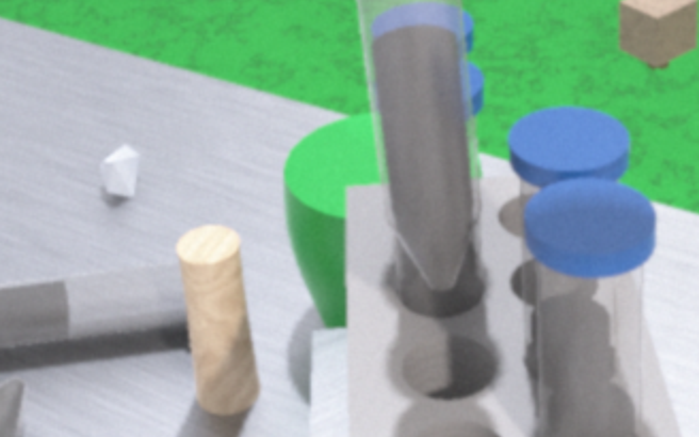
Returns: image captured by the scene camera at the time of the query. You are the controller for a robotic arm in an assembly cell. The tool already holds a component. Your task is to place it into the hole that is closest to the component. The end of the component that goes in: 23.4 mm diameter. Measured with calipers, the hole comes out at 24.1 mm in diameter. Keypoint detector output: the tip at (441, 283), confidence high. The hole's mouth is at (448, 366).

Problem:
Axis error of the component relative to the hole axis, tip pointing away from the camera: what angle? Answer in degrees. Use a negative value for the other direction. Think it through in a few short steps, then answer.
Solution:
If it were straight, the component would be seen about 52° from end-on
It's seen about 56° from end-on
Its tail end leans 56 - 52 = 4° further from the camera, so its tip points nearer to the camera
=> -4

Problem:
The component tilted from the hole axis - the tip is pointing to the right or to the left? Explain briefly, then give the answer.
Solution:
Tip at (441, 283)
50 mm back along its center line: (420, 103)
If it were straight, that would be at (431, 108)
The difference has a component of 10.5 px to the left
At about 4.29 px/mm, that's 10.5 / 4.29 = 2.4 mm
Its tail end leans asin(2.4 / 50) = 3° that way, so its tip points to the right
=> Right

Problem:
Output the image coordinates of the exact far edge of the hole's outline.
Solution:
(446, 335)

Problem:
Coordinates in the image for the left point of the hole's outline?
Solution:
(401, 368)

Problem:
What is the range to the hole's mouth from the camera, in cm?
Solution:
37.4 cm

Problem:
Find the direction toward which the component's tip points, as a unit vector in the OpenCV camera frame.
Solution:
[0.12, 0.93, 0.35]

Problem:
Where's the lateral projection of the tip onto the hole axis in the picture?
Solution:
(443, 282)

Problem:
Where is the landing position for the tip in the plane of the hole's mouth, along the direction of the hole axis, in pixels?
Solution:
(446, 368)
